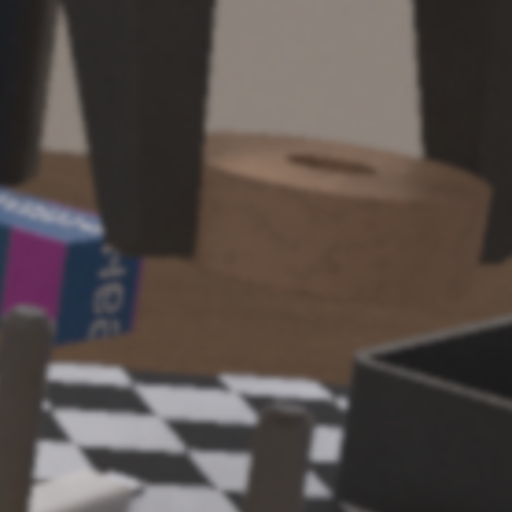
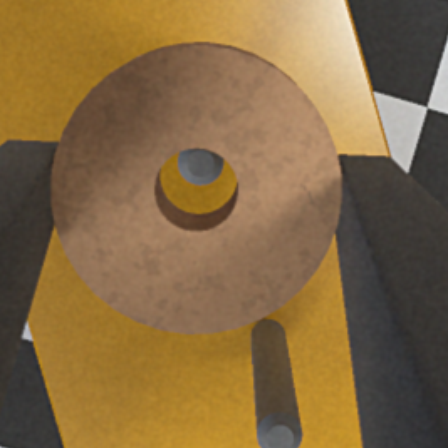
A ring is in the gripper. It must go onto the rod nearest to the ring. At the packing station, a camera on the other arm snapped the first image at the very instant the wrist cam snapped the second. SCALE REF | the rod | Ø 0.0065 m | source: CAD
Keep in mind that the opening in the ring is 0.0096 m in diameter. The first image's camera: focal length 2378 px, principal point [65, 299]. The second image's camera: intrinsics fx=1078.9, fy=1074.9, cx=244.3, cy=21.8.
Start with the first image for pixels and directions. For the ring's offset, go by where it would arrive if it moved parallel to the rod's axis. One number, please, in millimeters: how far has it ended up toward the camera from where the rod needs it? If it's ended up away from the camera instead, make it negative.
+1.0 mm
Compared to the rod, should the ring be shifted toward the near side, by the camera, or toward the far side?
Toward the far side, 1.0 mm.
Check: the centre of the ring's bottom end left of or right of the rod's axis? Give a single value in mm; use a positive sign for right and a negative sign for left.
0.4
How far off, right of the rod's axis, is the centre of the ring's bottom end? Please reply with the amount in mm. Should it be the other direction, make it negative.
0.4
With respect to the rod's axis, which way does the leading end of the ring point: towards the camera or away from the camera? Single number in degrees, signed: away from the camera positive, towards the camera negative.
0
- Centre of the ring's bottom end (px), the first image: [315, 263]
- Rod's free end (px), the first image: [288, 407]
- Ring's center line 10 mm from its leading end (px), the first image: [330, 169]
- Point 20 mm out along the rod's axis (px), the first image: [317, 225]
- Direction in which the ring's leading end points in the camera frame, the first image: [-0.13, 0.96, 0.23]
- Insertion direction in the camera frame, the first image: [-0.13, 0.96, 0.23]
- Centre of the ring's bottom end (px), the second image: [199, 175]
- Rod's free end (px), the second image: [200, 163]
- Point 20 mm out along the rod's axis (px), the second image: [196, 188]
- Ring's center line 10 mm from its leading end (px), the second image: [196, 189]
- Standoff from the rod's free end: 16.2 mm
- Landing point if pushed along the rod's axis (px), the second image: [202, 156]
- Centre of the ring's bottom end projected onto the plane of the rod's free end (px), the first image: [291, 410]
